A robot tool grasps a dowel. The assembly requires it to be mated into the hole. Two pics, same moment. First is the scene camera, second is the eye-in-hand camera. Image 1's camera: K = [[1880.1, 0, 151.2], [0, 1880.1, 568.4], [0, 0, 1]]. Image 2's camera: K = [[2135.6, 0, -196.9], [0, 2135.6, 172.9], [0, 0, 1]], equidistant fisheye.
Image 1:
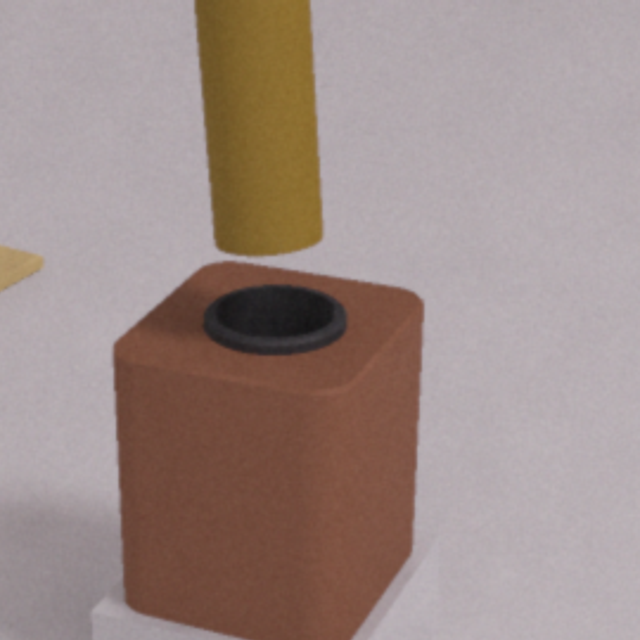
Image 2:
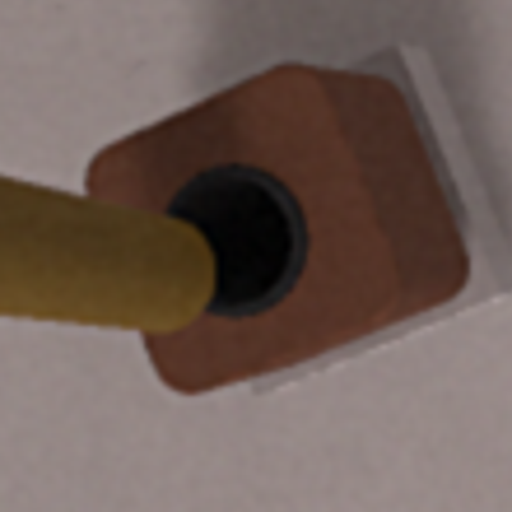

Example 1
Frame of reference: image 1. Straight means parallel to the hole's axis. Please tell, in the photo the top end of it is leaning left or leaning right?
left

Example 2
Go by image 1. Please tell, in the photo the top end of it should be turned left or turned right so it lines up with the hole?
right

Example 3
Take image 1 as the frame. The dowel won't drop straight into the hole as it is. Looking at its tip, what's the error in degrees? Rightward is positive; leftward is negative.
+4°

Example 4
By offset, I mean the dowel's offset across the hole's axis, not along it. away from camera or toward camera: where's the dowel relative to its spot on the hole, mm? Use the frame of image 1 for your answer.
toward camera, 5 mm

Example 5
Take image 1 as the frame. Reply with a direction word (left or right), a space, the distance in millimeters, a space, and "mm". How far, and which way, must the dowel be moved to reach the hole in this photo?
right 1 mm

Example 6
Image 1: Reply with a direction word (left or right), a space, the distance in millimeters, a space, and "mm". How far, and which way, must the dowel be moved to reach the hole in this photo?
right 1 mm

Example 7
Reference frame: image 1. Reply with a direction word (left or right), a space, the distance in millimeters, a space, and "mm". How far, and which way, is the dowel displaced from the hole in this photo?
left 1 mm

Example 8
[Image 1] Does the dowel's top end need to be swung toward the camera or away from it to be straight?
The top end needs to be swung toward the camera.

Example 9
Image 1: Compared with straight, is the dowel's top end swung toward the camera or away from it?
The top end is swung away from the camera.
